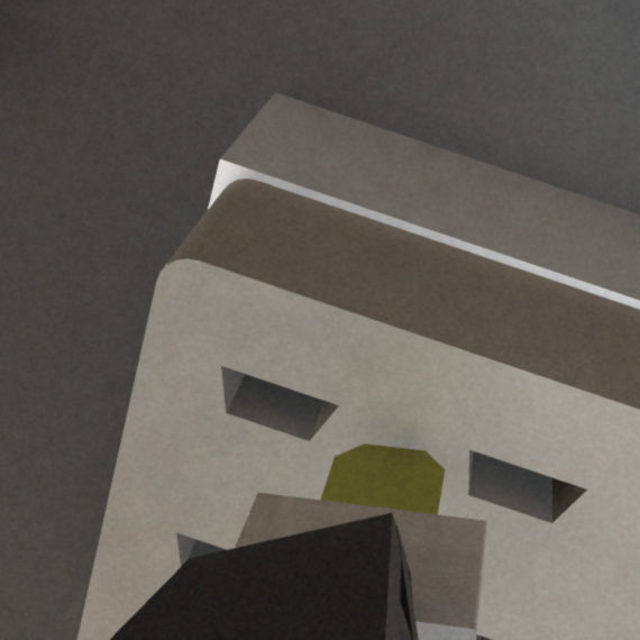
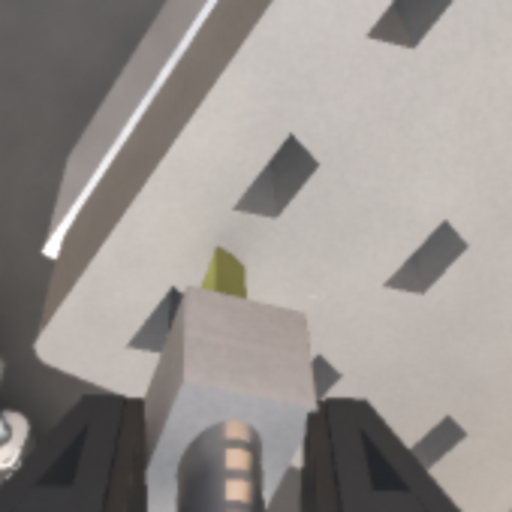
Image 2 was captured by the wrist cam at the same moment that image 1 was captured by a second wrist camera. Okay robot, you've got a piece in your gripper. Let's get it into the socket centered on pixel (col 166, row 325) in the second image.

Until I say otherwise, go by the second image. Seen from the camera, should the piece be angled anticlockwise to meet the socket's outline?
No
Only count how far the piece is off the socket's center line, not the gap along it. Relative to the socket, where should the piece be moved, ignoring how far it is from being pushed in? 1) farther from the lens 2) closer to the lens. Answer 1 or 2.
1
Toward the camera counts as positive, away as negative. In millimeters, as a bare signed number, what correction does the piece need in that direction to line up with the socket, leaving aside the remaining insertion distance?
-12.5
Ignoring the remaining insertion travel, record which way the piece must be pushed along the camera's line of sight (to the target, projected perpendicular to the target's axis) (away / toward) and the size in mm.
Away, 12.5 mm
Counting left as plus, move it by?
6.9 mm
